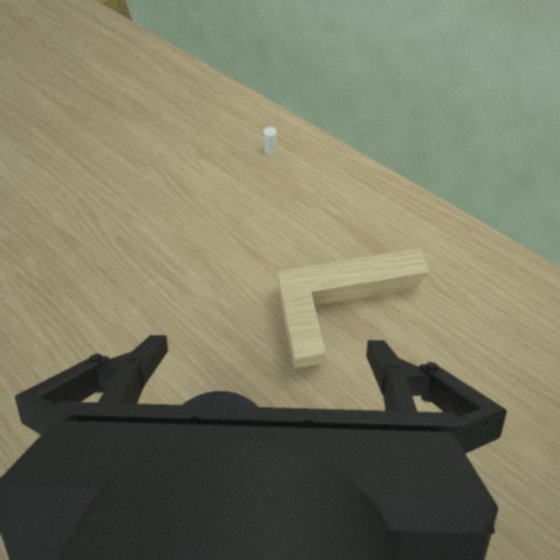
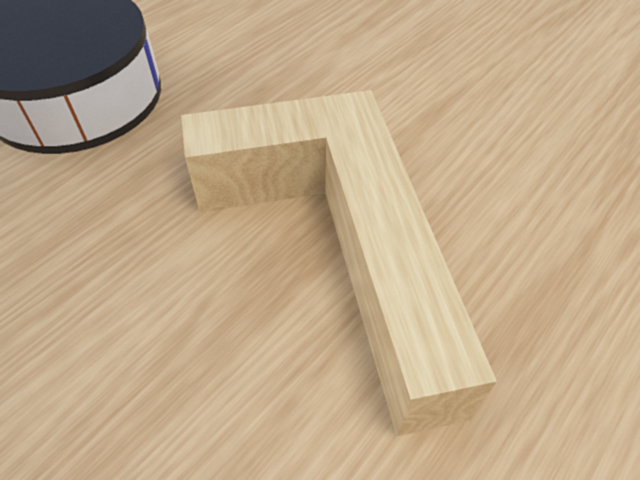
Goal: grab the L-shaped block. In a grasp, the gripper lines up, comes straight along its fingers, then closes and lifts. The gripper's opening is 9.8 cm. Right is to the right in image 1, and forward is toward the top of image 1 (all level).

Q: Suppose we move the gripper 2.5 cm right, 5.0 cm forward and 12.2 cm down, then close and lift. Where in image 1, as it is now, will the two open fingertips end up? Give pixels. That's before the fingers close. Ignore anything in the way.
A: [246, 329] and [359, 332]

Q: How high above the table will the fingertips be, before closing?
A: 0.8 cm

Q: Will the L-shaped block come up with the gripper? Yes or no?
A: Yes
